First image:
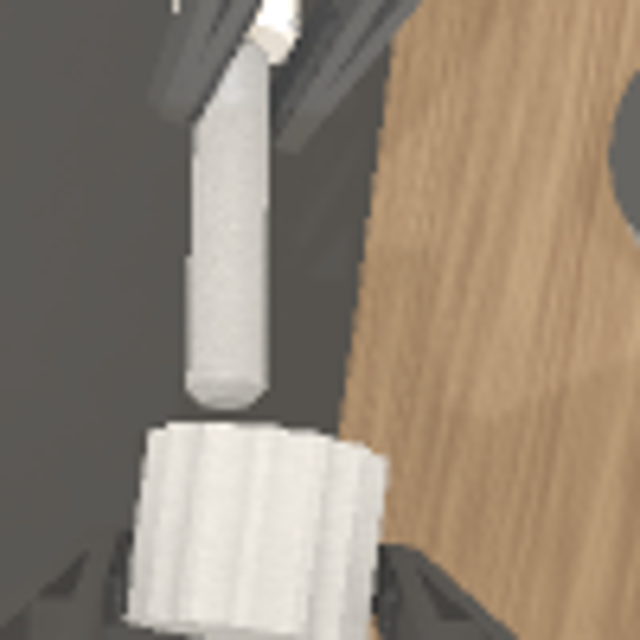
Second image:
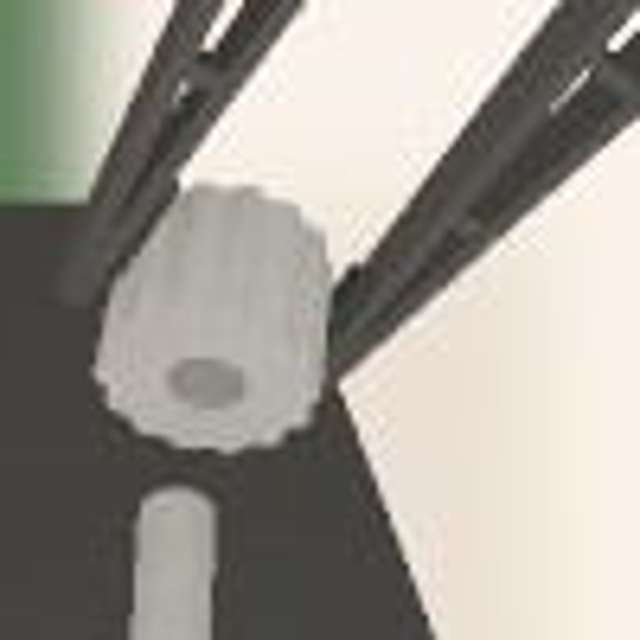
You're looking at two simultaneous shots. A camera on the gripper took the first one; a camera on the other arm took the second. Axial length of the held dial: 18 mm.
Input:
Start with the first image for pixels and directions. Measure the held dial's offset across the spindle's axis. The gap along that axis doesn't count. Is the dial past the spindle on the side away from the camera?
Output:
No

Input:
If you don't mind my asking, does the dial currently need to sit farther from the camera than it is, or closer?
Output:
farther

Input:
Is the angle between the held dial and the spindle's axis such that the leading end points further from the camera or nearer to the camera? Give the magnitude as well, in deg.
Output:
Nearer, 1.3°

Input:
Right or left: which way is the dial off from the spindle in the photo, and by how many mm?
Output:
Right, 4.5 mm

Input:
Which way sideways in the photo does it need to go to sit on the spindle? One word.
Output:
left

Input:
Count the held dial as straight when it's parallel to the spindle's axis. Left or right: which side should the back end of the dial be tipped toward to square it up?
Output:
Right

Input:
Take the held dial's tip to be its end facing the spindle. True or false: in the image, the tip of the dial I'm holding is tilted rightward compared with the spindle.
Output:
True
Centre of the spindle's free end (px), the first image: [225, 403]
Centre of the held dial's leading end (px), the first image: [269, 449]
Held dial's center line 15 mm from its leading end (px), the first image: [249, 601]
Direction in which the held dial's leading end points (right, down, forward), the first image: [0.12, -0.99, 0.11]
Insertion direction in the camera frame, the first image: [0.01, -0.99, 0.13]
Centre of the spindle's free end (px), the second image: [178, 498]
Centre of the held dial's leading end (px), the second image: [206, 383]
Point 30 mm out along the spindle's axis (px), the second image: [190, 280]
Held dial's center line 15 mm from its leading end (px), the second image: [222, 279]
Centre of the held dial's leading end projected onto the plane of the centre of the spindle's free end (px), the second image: [204, 441]
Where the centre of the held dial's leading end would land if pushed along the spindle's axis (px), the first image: [270, 378]
